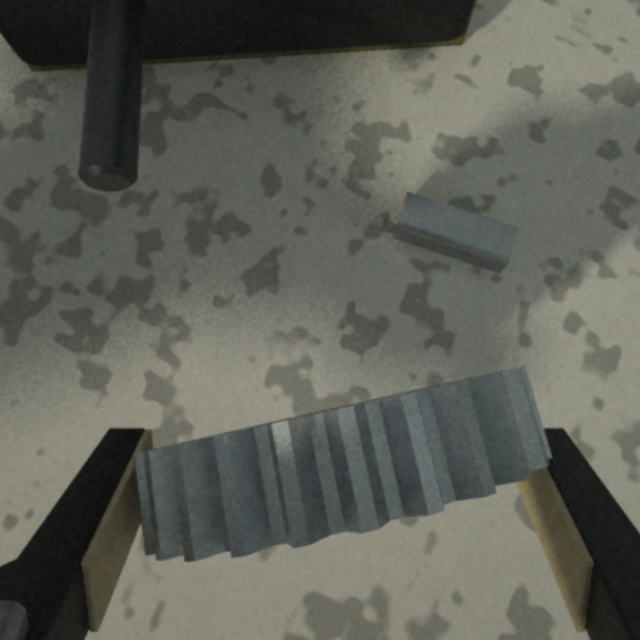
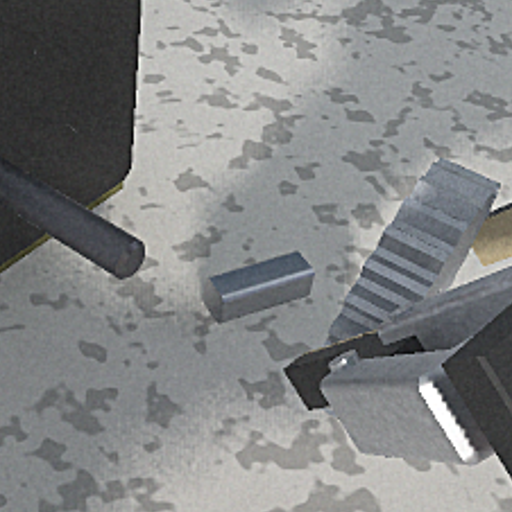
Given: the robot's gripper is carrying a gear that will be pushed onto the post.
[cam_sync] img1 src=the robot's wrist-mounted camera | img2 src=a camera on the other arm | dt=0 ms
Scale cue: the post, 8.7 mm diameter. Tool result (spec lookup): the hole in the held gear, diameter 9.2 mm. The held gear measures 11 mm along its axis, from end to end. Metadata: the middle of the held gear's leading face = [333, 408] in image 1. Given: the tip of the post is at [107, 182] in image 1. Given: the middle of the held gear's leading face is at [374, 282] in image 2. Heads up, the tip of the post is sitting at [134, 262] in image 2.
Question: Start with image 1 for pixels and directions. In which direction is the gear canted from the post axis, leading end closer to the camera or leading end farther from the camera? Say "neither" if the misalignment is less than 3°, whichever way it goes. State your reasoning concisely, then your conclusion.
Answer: If it were straight, the gear would be seen about 86° from end-on
It's seen about 90° from end-on
Its rear end leans 90 - 86 = 4° farther from the camera, so its leading end points closer to the camera
=> closer
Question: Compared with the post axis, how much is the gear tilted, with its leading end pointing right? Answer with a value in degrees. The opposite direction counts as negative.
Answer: -8
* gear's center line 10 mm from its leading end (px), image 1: [348, 484]
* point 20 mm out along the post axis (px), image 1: [99, 311]
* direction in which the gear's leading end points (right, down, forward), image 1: [-0.21, -0.93, 0.29]
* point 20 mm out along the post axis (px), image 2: [216, 312]
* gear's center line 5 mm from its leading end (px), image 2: [397, 294]
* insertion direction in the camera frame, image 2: [-0.73, -0.50, 0.47]
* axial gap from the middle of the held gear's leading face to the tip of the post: 35.1 mm
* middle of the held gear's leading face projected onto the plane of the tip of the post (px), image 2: [231, 204]
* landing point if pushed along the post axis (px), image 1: [317, 181]
